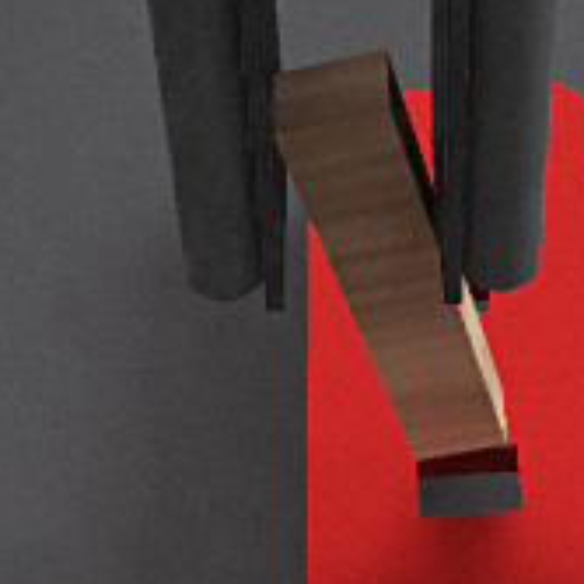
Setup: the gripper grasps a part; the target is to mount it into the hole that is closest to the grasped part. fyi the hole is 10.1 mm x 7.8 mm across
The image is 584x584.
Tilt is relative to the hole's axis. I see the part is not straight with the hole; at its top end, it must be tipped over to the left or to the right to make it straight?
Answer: It must be tipped to the right.

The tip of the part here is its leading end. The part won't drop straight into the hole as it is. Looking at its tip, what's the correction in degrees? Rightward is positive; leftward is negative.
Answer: -9.6°

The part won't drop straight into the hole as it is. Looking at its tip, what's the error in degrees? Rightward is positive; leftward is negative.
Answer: +9.6°

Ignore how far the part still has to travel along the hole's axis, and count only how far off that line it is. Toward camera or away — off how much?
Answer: 2.8 mm away from the camera.
